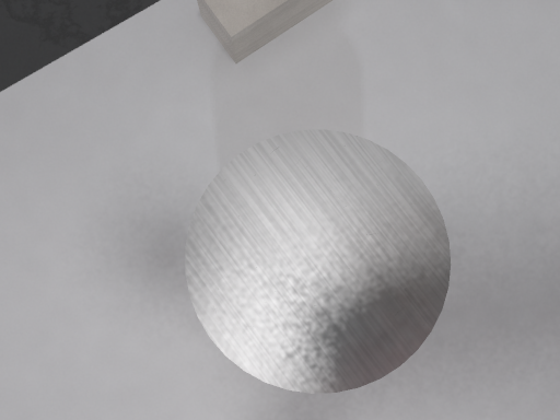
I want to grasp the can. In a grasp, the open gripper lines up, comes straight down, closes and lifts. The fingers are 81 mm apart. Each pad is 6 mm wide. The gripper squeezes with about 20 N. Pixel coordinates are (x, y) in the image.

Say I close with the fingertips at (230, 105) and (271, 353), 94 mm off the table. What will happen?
A finger hits the can on the way in.
